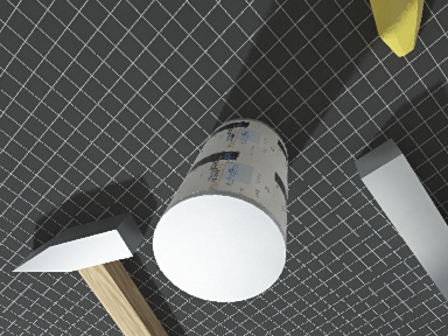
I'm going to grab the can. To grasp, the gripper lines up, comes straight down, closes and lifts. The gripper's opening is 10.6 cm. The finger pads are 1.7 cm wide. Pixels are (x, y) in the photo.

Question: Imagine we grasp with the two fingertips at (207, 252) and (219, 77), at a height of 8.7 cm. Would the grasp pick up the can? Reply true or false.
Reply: false
